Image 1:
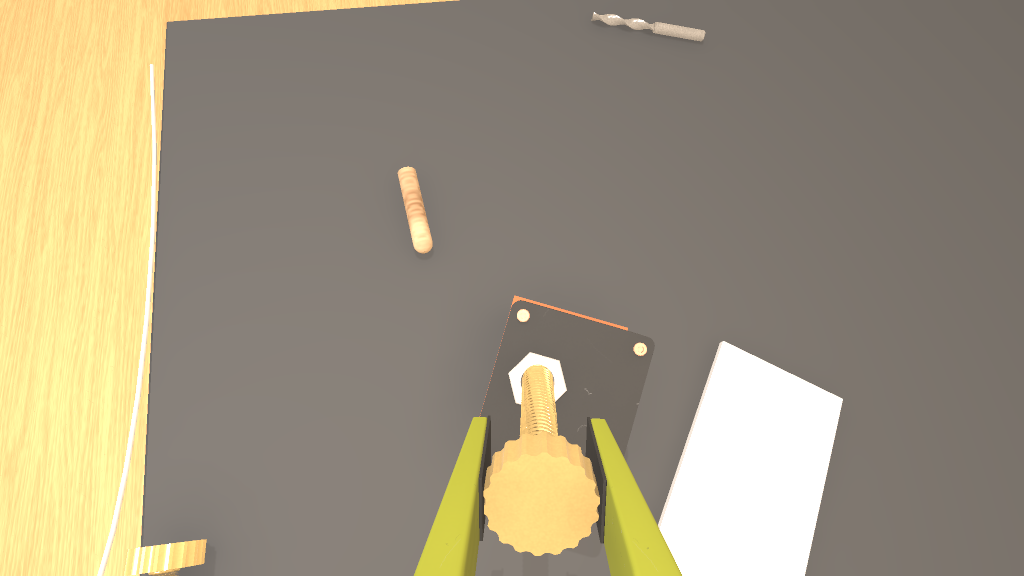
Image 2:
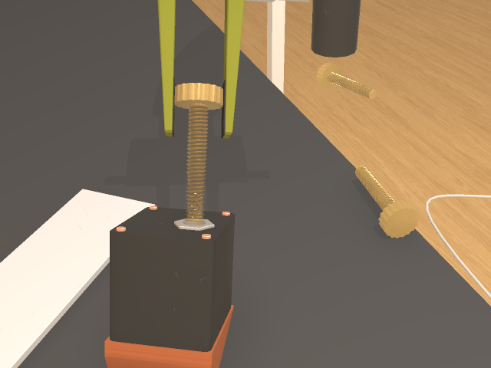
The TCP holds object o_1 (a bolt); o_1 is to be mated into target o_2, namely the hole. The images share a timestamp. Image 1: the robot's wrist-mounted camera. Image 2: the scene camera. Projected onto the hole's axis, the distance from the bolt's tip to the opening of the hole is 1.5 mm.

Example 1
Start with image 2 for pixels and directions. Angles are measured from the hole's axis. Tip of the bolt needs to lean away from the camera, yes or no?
Yes
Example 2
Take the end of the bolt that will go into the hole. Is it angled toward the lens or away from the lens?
Toward the lens
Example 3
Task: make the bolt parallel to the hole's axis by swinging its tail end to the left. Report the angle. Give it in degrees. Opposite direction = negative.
0.3
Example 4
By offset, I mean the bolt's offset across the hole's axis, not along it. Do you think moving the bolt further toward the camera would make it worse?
Yes
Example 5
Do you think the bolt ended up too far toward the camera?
Yes
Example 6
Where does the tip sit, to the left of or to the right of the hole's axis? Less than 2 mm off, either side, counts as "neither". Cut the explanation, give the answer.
neither
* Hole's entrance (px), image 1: [537, 382]
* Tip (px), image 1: [537, 377]
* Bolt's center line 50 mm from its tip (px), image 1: [539, 445]
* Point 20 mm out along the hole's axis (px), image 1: [539, 391]
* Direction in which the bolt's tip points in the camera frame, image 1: [0.04, -0.23, 0.97]
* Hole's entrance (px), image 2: [194, 222]
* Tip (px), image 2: [194, 220]
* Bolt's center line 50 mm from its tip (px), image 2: [197, 135]
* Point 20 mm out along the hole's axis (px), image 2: [195, 188]
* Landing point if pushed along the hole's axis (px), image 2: [194, 223]
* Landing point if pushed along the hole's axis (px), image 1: [537, 377]
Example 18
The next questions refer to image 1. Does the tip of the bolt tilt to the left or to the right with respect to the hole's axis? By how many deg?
Right, 0.9°
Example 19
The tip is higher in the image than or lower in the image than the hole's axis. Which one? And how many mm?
Higher, 1.9 mm
